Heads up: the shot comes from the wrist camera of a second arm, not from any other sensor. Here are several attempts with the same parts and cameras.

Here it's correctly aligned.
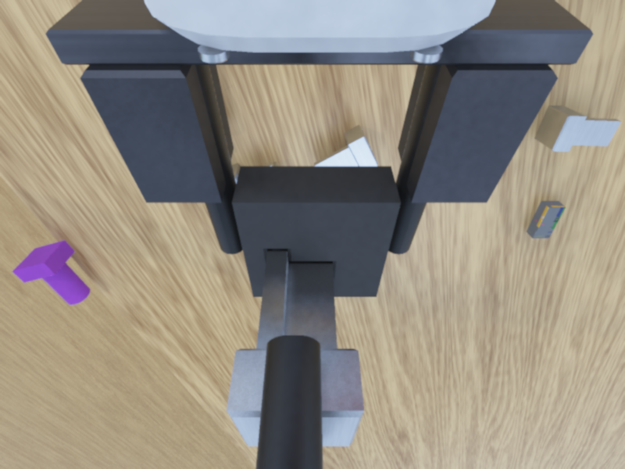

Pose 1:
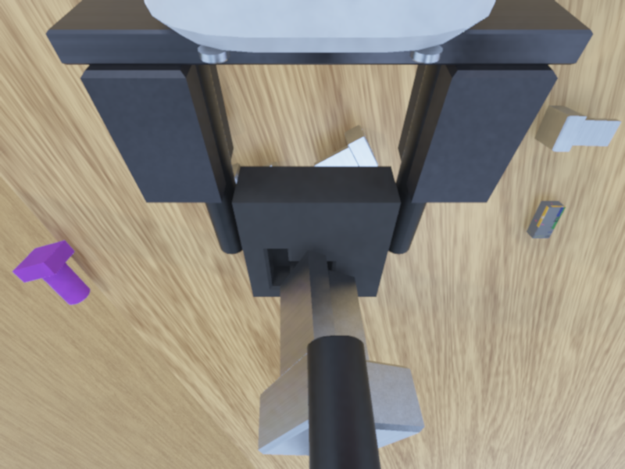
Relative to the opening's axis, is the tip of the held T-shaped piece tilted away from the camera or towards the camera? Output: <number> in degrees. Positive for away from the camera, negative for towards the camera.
-0.4

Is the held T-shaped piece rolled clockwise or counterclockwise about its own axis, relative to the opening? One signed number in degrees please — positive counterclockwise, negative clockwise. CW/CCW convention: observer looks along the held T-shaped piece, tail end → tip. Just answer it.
-27.3

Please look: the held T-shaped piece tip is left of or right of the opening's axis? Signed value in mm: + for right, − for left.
6.7
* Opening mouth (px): (301, 270)
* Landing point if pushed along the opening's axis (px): (321, 270)
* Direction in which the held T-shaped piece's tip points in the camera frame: [-0.06, -0.74, 0.67]
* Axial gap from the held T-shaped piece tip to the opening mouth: 2.3 mm

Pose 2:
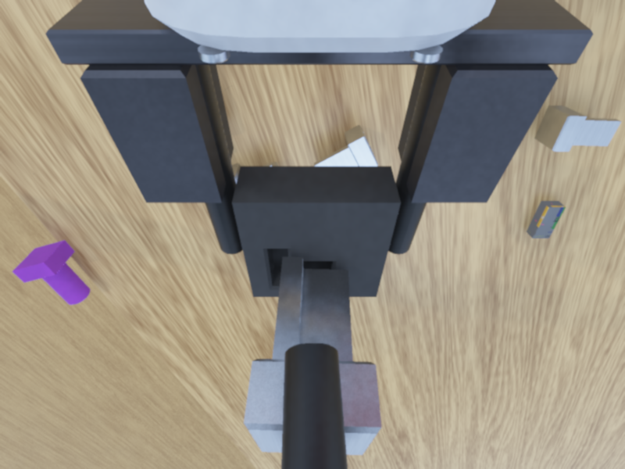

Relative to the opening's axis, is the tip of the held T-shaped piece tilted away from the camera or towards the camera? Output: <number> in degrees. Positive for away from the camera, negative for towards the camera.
-2.0

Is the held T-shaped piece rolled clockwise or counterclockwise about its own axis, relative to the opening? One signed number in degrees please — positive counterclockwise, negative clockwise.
0.0

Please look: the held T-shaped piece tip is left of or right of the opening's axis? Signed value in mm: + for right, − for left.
4.8
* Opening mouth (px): (301, 270)
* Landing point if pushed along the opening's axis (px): (315, 271)
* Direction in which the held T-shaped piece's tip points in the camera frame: [0.03, -0.76, 0.65]
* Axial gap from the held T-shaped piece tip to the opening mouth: 1.9 mm

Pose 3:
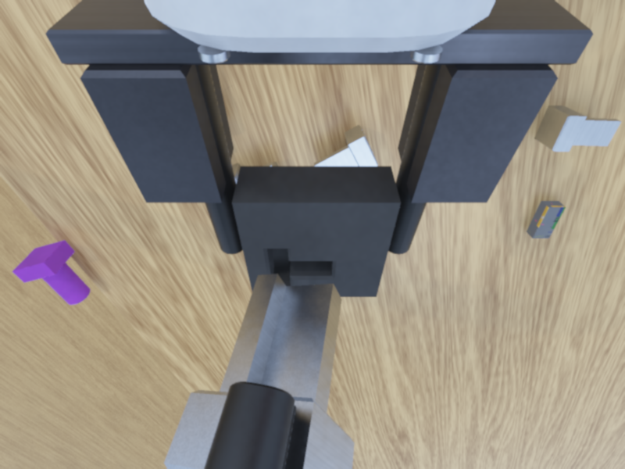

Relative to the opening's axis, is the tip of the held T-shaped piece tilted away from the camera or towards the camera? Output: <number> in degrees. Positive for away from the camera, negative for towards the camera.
-1.8

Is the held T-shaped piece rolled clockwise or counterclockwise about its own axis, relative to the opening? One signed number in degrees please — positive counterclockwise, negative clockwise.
20.4

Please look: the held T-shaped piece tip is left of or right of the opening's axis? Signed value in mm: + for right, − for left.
1.1
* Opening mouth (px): (301, 270)
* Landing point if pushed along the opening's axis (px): (304, 258)
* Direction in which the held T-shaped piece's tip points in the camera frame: [0.17, -0.74, 0.65]
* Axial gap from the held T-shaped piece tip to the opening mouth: 12.8 mm

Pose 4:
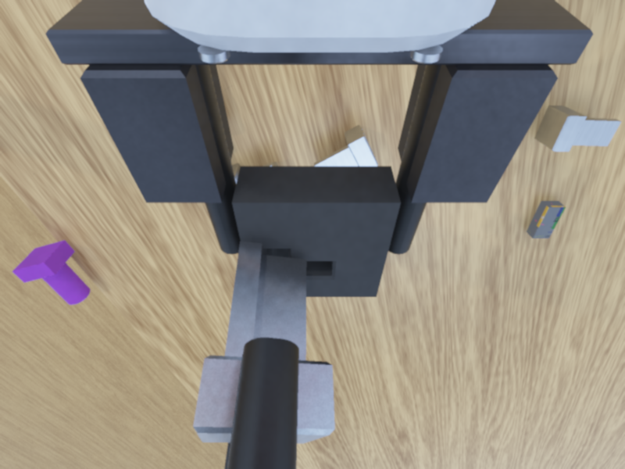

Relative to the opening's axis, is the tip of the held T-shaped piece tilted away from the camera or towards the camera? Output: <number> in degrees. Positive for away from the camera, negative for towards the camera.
-8.1

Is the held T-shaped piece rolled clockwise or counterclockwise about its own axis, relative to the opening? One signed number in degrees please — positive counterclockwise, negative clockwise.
-12.4

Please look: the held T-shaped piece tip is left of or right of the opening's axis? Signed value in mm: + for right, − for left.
-9.5
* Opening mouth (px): (301, 270)
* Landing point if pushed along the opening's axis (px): (272, 257)
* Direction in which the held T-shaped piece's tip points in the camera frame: [0.00, -0.83, 0.56]
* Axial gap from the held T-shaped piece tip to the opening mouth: 1.8 mm

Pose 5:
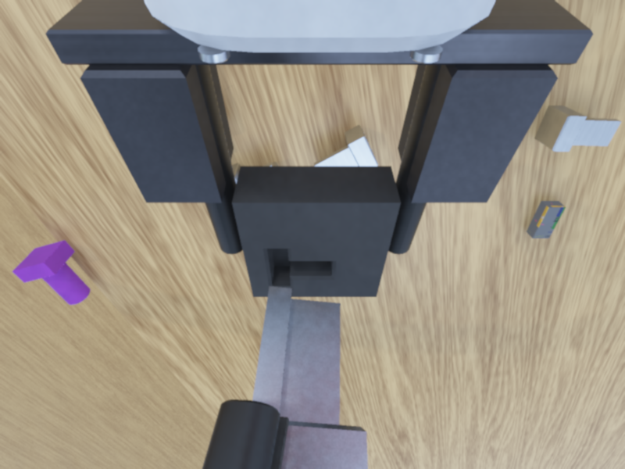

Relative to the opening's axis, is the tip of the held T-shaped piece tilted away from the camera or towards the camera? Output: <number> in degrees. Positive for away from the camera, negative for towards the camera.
-5.5

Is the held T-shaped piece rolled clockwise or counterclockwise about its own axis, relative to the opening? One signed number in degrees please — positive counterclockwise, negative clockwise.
-4.9

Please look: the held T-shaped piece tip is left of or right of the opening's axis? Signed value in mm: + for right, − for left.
1.2
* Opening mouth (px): (301, 270)
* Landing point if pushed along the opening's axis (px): (304, 266)
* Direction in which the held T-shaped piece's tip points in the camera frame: [0.06, -0.80, 0.60]
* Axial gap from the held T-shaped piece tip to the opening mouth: 14.4 mm

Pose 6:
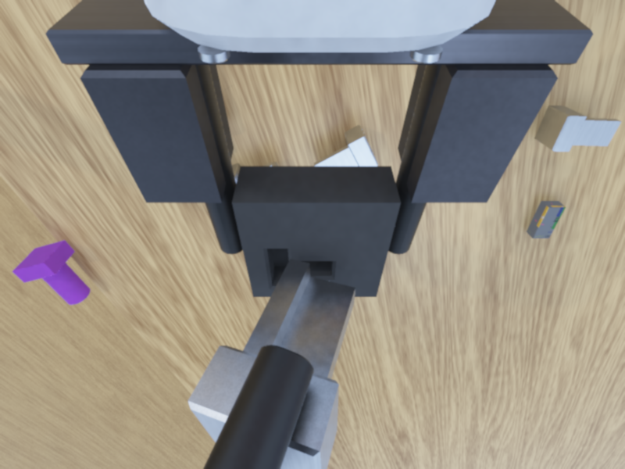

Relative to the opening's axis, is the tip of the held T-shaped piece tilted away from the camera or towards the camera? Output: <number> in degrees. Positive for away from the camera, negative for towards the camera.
3.1

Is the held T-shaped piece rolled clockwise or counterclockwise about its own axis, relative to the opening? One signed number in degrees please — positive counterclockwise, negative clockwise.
2.9

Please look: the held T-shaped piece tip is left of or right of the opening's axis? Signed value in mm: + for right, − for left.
7.0
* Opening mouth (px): (301, 270)
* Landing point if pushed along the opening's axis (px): (322, 269)
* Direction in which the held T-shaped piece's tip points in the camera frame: [0.33, -0.66, 0.67]
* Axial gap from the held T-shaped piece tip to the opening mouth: 6.9 mm

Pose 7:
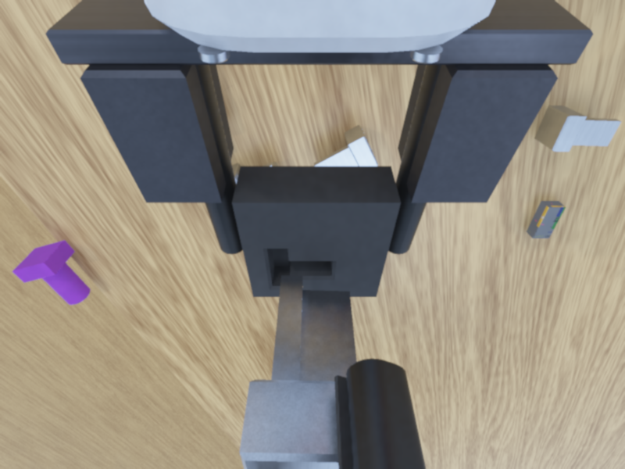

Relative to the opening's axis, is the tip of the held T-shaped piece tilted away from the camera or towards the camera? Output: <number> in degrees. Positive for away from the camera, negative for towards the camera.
6.6

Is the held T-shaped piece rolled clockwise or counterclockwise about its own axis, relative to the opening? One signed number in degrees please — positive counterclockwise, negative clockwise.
-1.9

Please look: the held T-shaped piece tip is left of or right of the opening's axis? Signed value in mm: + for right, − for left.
4.6
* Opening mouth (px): (301, 270)
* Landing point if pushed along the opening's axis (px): (314, 270)
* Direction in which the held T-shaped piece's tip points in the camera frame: [0.01, -0.65, 0.76]
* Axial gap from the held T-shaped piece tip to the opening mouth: 10.7 mm
